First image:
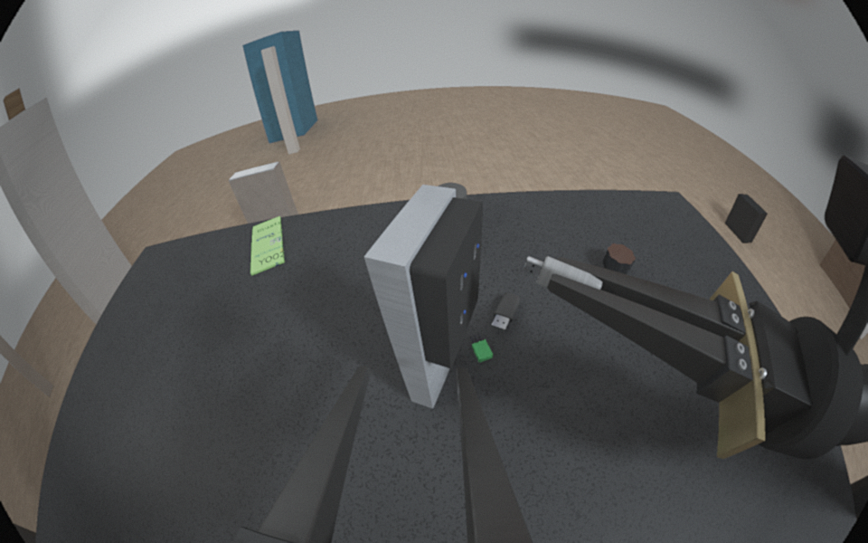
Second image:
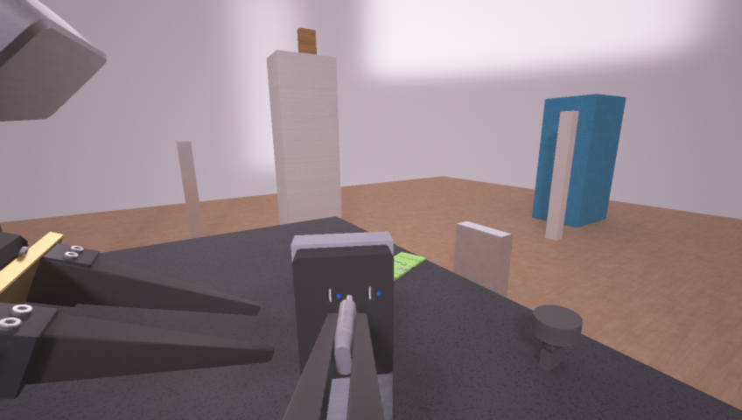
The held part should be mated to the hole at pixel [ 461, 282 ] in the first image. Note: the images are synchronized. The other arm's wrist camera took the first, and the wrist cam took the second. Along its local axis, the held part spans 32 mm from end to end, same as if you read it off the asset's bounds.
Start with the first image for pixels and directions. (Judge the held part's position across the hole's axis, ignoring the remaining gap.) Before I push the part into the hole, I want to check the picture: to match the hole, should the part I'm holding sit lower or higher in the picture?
lower

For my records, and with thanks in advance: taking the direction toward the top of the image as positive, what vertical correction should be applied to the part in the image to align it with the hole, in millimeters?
-13.5 mm

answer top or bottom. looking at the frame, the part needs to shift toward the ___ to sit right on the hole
bottom

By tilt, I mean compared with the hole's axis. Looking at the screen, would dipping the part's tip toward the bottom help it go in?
Yes
